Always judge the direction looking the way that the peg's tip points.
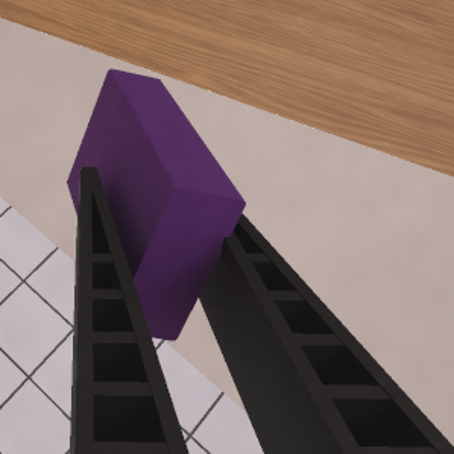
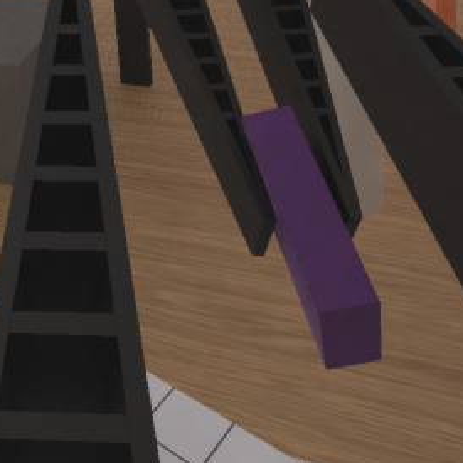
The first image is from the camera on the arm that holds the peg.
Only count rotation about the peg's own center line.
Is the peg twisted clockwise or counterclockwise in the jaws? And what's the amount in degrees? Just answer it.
14.8° clockwise
